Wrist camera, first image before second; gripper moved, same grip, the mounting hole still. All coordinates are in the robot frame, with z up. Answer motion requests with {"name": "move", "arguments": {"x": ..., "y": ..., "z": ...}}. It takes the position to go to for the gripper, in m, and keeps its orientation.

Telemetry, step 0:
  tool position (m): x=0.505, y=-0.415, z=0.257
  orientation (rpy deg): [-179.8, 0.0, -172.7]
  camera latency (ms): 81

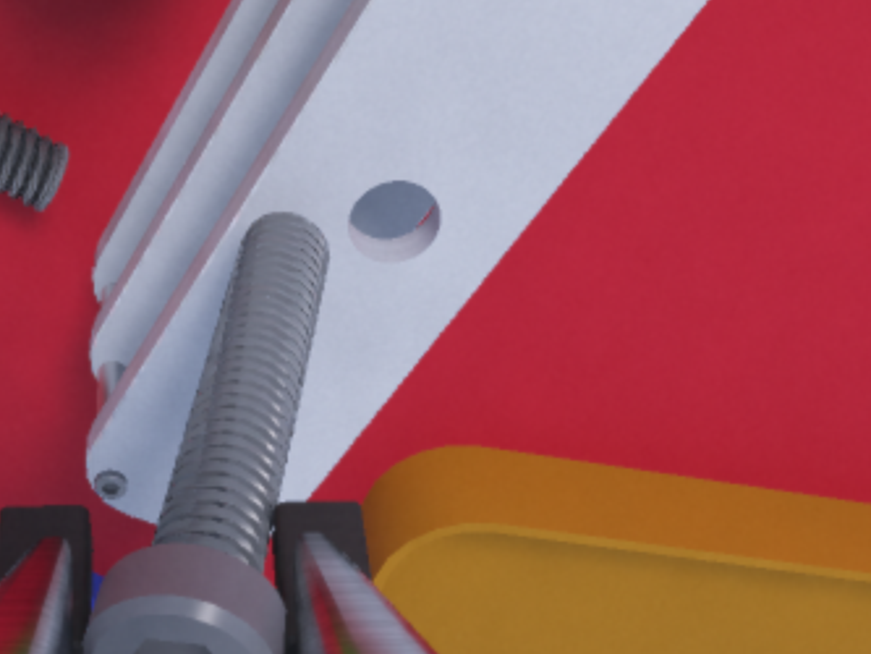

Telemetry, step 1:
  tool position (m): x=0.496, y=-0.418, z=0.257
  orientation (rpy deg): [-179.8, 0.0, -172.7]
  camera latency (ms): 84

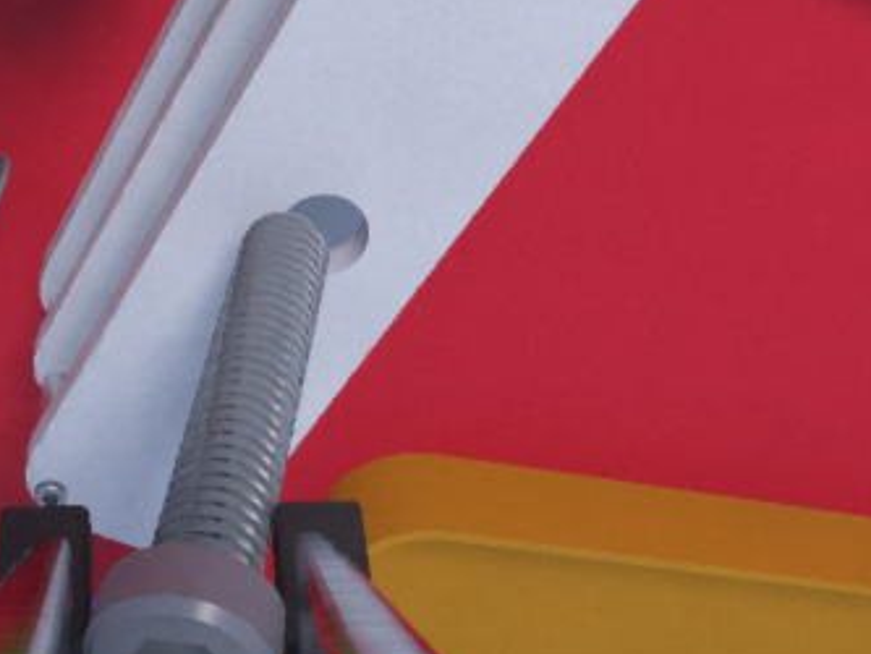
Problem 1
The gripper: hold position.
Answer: {"name": "move", "arguments": {"x": 0.496, "y": -0.418, "z": 0.257}}
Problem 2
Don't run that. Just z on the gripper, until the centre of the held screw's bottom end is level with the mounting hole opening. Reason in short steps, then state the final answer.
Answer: Now at x=0.496, y=-0.418, z=0.257
Move by x=0.000, y=0.000, z=-0.004
x: 0.496 + 0.000 = 0.496
y: -0.418 + 0.000 = -0.418
z: 0.257 - 0.004 = 0.253
Answer: {"name": "move", "arguments": {"x": 0.496, "y": -0.418, "z": 0.253}}
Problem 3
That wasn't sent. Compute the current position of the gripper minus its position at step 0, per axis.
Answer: x=-0.009, y=-0.003, z=0.000
